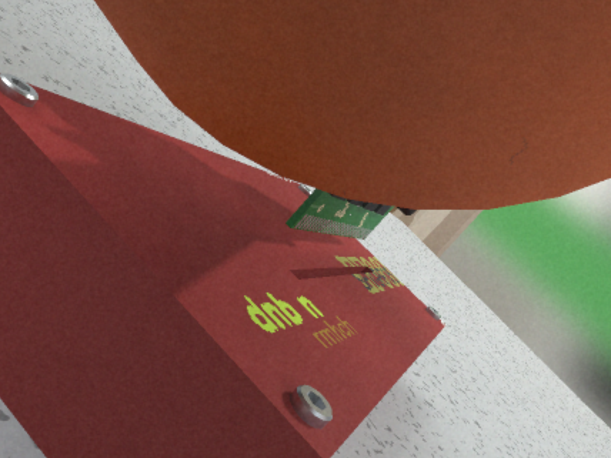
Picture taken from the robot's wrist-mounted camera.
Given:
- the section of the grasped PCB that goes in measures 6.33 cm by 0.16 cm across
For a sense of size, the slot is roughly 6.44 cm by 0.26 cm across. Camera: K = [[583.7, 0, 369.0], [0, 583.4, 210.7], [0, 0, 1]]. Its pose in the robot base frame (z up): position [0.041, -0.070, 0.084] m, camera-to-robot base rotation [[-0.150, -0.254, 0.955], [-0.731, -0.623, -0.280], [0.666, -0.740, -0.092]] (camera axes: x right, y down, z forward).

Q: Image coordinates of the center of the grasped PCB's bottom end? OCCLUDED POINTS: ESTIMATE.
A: [332, 233]
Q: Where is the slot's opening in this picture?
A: [340, 271]
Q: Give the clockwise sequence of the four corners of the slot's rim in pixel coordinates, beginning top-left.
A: [288, 269], [366, 266], [373, 272], [298, 279]
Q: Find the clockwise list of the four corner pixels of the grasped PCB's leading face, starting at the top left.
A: [286, 223], [359, 236], [363, 239], [292, 229]
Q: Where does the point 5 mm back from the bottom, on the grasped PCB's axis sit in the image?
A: [346, 218]
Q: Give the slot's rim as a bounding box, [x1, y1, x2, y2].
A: [288, 266, 373, 279]
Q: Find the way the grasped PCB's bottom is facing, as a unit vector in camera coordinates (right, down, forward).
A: [-0.67, 0.74, 0.09]
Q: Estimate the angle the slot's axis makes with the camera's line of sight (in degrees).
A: 78°
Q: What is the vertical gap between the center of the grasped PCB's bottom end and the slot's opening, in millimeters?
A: 4.5 mm
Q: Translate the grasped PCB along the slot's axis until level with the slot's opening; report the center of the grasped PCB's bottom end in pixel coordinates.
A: [320, 246]
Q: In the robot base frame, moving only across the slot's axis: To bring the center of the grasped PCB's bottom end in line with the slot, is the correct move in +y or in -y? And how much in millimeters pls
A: -y, 5.4 mm
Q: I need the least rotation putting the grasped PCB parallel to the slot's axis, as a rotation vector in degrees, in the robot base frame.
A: [0, 0, 0]
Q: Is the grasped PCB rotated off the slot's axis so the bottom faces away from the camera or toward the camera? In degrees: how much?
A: 0°
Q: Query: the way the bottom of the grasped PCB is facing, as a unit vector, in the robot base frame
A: [0.00, 0.00, -1.00]
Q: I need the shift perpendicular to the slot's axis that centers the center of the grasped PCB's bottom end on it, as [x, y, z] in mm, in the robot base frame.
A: [-8.4, -5.4, 0.0]
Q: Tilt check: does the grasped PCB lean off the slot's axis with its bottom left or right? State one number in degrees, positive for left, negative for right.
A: 0
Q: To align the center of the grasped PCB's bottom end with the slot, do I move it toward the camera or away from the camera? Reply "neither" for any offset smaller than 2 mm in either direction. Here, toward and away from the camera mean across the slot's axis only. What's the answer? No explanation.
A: toward
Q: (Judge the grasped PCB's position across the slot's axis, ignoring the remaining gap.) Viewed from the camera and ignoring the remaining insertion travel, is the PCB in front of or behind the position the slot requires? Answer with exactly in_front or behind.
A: behind
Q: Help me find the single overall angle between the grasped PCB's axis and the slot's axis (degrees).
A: 0°
